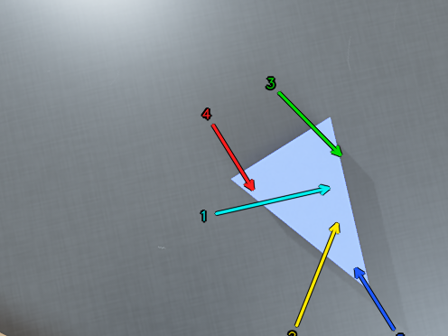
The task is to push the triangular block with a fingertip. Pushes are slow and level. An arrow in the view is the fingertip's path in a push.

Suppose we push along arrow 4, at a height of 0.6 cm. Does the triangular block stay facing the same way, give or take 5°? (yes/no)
no
